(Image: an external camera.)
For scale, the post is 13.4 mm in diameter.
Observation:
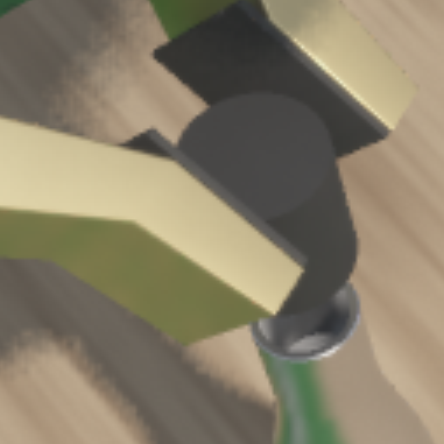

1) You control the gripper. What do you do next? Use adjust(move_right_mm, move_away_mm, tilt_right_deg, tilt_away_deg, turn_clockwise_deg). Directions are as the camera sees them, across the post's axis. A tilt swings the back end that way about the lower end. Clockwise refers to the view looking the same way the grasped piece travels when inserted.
adjust(0.2, 0.2, 0, 0, 0)
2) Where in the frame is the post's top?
[304, 312]
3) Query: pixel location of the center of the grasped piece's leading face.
[283, 254]
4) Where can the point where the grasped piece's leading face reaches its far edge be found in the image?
[264, 197]
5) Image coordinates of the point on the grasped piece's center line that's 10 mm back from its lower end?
[266, 202]
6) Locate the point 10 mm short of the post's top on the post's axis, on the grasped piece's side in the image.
[288, 264]
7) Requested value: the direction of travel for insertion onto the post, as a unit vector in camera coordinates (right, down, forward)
[0.03, 0.47, 0.88]
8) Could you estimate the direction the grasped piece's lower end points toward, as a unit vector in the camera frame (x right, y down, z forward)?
[0.03, 0.46, 0.89]
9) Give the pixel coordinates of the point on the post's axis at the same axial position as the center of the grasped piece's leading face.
[284, 253]
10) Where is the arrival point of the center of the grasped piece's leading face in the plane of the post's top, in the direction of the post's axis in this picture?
[303, 314]
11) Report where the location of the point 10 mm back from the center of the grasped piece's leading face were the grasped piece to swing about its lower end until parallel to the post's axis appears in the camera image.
[266, 202]
